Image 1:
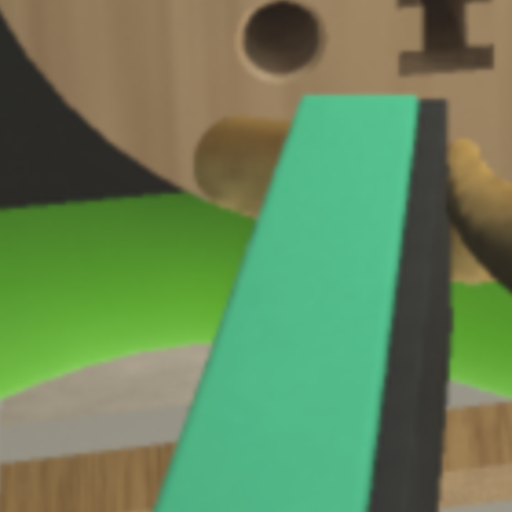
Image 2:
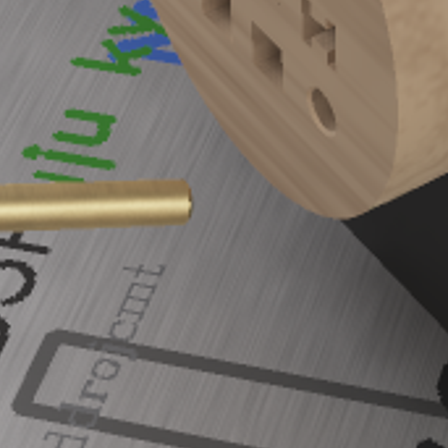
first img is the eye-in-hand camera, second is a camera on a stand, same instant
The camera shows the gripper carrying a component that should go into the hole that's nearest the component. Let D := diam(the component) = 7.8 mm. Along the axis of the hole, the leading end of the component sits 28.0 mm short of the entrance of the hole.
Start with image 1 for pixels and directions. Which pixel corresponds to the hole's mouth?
(281, 39)
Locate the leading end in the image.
(235, 161)
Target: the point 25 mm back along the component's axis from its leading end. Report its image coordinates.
(310, 177)
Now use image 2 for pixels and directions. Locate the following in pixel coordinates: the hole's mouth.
(321, 111)
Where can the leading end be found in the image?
(187, 201)
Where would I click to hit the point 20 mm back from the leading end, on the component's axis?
(70, 205)
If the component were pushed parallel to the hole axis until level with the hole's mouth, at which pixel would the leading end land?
(326, 137)
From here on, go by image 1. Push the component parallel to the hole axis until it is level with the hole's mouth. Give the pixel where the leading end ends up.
(235, 58)
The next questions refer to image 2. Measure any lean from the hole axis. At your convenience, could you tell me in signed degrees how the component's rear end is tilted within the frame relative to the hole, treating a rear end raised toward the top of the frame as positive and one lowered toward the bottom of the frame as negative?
+21.9°
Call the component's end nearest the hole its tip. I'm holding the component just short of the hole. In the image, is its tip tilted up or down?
Down
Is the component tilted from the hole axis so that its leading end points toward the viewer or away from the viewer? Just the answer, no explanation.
Toward
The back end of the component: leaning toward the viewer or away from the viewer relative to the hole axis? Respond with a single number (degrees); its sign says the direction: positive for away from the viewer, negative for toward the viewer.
2.4
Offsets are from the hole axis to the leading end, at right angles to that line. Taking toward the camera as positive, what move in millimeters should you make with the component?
2.4 mm
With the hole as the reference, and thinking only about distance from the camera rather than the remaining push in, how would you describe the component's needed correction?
Closer to the camera
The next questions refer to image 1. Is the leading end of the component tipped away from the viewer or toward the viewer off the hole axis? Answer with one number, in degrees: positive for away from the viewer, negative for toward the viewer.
17.7
